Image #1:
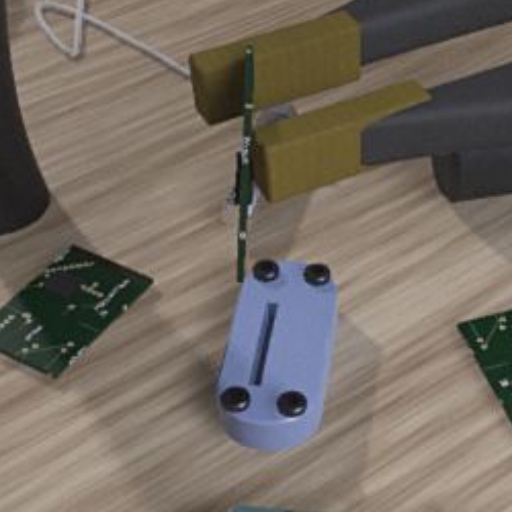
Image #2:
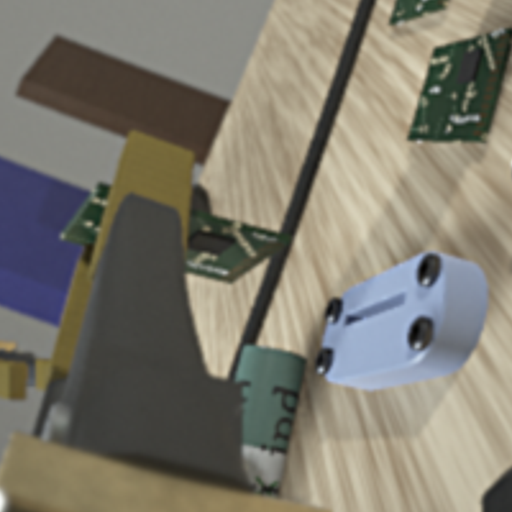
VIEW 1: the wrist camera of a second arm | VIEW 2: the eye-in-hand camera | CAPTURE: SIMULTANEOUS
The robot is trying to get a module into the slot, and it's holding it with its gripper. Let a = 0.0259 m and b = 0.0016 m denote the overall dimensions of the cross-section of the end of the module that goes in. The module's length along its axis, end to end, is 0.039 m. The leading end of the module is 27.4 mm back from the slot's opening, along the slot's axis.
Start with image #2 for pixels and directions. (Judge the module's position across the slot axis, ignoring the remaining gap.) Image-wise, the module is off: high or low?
High
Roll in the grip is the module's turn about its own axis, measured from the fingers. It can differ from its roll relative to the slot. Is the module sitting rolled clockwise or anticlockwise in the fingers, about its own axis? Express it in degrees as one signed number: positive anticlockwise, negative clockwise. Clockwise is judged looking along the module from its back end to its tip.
-26
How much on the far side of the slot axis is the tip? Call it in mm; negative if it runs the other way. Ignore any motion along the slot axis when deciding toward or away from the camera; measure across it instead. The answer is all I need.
0.0
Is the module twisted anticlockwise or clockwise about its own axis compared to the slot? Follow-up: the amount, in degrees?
Anticlockwise, 9°
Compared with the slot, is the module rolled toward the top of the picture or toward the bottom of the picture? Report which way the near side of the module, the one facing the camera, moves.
Up
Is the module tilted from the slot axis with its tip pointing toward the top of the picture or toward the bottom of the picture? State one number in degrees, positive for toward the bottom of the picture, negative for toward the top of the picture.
-4
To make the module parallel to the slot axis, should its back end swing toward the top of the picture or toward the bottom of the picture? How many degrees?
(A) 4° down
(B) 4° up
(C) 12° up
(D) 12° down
B
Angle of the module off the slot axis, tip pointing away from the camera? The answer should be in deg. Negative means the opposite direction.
9
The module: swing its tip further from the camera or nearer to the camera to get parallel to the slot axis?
Nearer
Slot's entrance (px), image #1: (263, 341)
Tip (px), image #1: (241, 247)
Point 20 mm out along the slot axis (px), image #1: (256, 277)
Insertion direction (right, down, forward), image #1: [-0.02, 0.61, 0.79]
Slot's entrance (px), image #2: (373, 309)
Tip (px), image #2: (260, 261)
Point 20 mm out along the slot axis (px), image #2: (288, 285)
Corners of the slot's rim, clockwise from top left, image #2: (346, 314), (405, 290), (403, 303), (344, 325)
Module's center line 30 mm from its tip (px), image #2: (121, 225)
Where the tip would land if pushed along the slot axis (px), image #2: (377, 295)
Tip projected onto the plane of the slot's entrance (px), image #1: (251, 337)
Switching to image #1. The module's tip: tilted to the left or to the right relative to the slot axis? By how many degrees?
Left, 8°
